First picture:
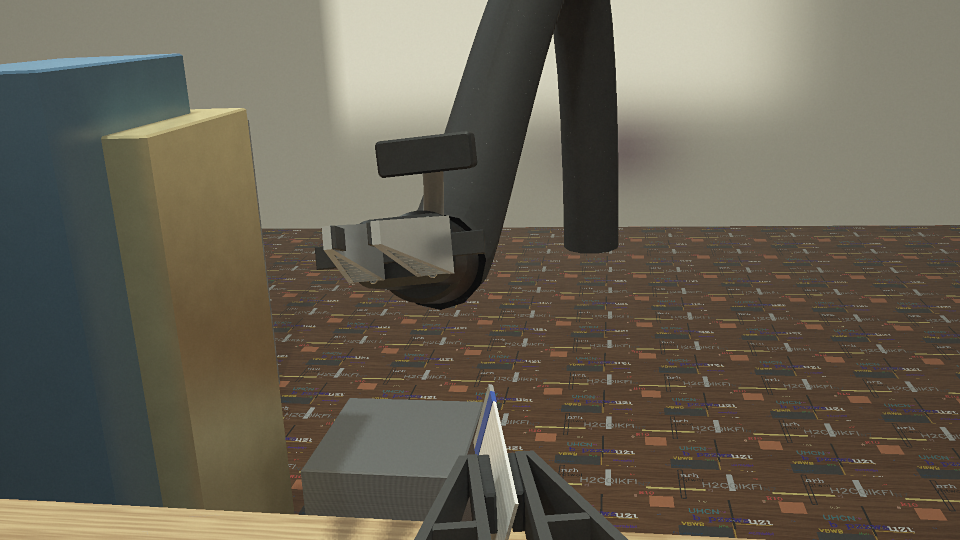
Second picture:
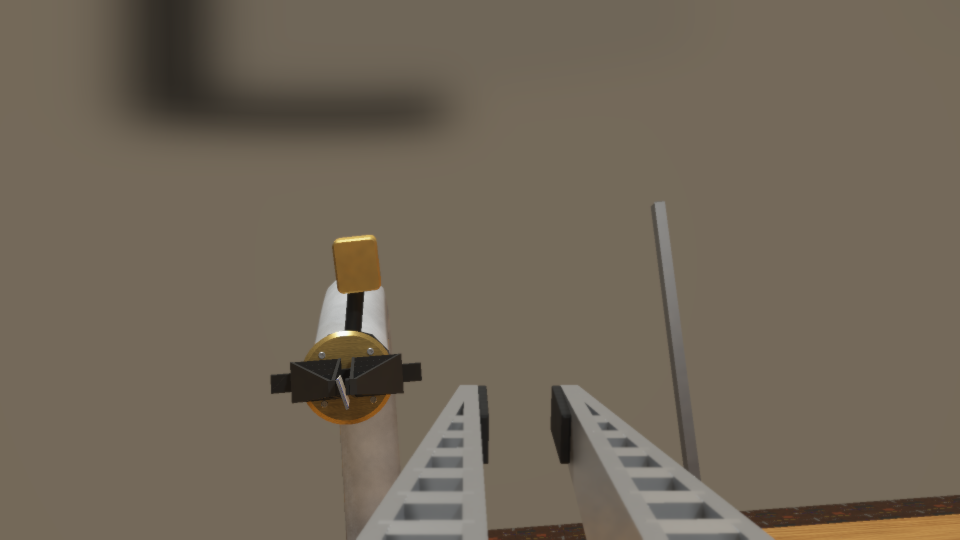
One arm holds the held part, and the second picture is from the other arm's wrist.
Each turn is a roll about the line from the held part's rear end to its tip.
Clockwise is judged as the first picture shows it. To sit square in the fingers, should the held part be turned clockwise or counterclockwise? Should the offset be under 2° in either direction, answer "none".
counterclockwise
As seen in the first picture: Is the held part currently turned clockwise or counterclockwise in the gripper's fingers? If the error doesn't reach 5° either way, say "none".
clockwise
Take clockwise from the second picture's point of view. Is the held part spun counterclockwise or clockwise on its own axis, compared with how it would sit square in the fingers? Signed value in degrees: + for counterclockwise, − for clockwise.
+16
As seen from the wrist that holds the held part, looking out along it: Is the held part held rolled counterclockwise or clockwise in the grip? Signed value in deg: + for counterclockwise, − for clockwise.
-16
